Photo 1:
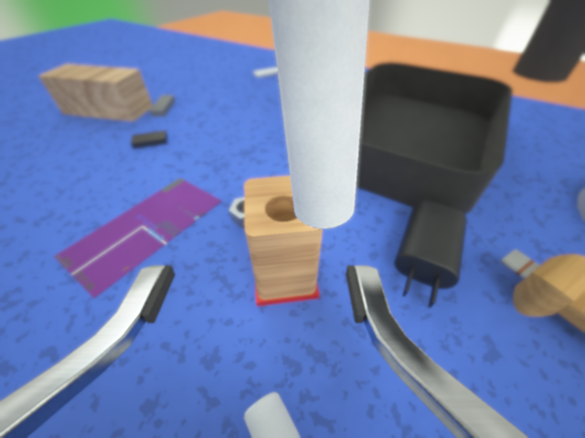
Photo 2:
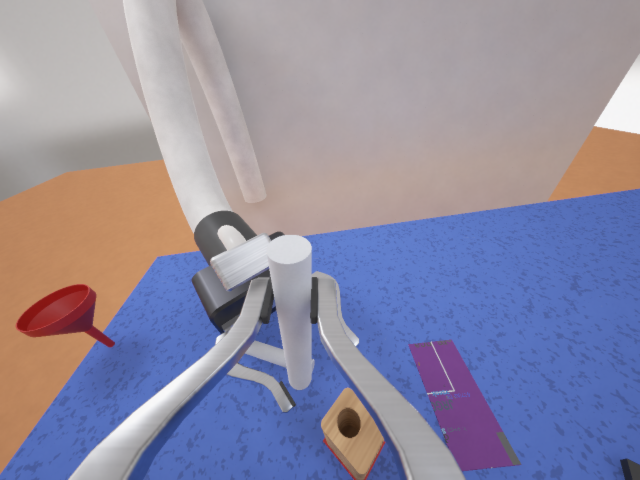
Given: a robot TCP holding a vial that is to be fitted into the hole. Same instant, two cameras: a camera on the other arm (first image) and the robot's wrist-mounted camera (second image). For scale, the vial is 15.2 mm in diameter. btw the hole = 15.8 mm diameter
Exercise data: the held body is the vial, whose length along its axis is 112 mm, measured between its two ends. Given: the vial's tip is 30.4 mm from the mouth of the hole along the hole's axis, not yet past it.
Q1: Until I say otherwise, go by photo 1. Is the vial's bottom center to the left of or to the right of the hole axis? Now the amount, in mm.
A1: 12.9 mm right
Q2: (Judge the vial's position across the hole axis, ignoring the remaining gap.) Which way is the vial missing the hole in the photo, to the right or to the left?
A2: It's missing it to the right.
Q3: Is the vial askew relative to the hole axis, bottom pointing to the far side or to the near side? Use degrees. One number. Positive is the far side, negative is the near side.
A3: -4
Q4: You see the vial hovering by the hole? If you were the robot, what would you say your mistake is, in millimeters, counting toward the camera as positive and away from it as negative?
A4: +32.2 mm
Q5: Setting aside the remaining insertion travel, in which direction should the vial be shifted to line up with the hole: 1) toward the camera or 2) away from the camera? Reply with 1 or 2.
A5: 2
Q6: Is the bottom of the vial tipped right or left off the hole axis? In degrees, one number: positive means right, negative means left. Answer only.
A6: 5
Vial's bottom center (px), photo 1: (323,210)
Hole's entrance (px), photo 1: (283,207)
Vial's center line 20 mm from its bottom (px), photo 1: (322,137)
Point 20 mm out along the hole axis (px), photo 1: (282,168)
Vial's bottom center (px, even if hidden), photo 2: (300,377)
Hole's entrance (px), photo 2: (348,422)
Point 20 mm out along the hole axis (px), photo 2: (348,413)
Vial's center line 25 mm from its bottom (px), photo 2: (298,360)
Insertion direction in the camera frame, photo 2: [0.09, 0.78, 0.62]
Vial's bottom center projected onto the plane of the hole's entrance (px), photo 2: (306,392)
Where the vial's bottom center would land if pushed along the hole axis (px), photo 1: (316,273)
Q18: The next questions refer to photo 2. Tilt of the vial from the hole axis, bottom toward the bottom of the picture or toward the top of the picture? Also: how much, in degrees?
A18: 0°
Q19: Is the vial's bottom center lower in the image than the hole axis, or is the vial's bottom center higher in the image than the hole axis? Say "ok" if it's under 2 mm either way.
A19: Higher
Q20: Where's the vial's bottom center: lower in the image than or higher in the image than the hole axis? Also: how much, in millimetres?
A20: 17.6 mm higher
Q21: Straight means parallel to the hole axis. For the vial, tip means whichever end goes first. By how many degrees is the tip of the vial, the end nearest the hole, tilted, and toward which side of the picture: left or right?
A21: 7° to the left
